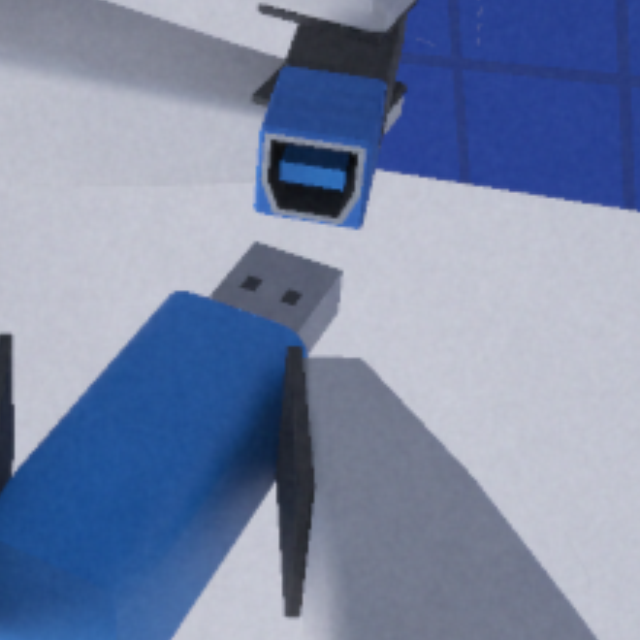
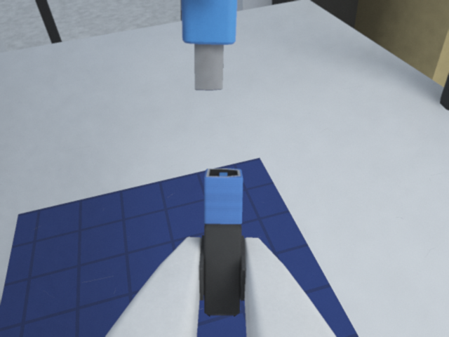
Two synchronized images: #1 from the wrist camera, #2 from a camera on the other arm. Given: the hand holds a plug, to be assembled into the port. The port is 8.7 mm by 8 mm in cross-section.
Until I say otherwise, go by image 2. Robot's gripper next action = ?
Swing the plug's back end 15 degrees away from the viewer, pivoting on its leading end. Shift the plug 4 mm to the right and 2 mm toward the viewer. Then push it straight in.
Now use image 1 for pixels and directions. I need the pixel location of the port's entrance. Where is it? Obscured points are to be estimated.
(311, 180)
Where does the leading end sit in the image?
(296, 288)
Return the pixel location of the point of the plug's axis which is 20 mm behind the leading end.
(188, 431)
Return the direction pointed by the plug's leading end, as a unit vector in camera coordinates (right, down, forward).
[0.48, -0.42, 0.77]
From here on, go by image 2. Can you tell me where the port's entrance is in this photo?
(223, 172)
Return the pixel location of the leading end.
(209, 86)
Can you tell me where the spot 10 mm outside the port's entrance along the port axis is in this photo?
(223, 137)
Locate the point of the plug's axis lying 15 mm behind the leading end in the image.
(209, 27)
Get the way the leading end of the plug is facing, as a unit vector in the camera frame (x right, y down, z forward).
[-0.03, 0.88, 0.47]
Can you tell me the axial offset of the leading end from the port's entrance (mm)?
24 mm
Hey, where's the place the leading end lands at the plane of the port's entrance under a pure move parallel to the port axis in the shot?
(209, 170)
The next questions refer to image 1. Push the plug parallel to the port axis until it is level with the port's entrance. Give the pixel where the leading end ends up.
(334, 147)
